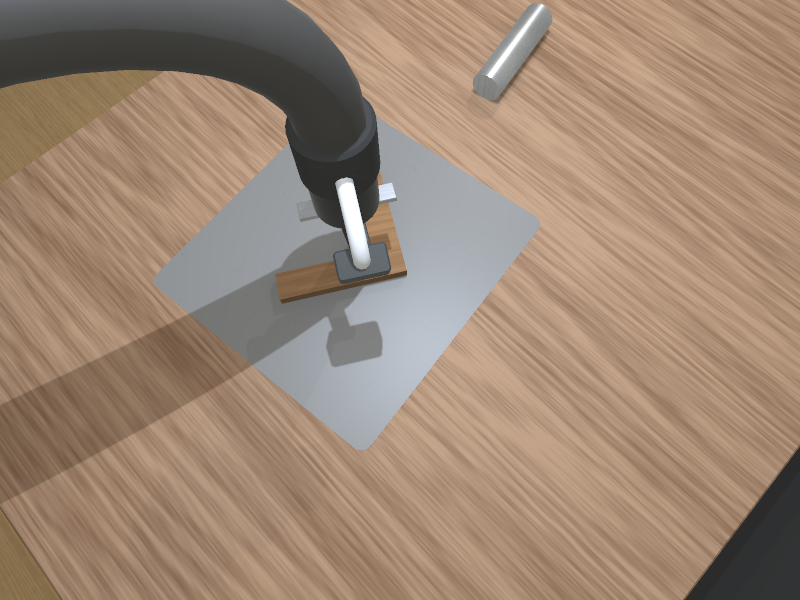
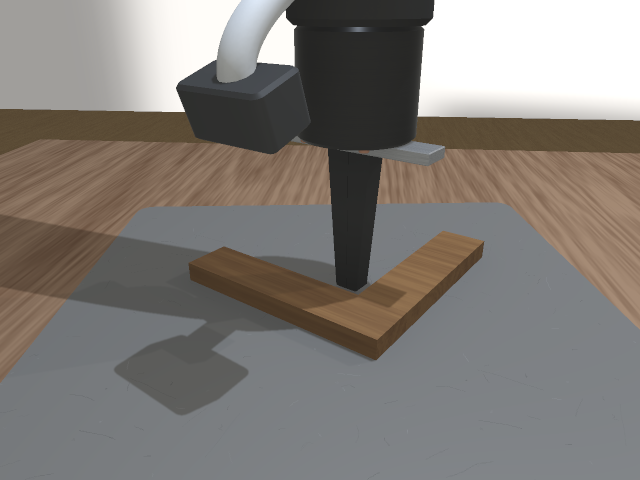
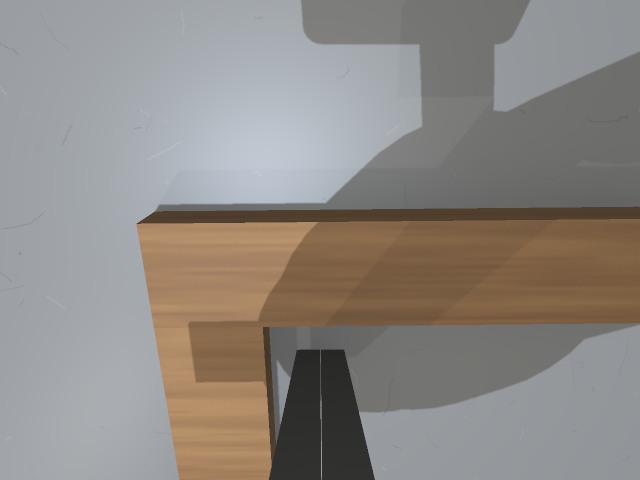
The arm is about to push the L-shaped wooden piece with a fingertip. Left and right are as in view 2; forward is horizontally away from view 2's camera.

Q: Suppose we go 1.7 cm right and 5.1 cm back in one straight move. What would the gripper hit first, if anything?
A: The L-shaped wooden piece
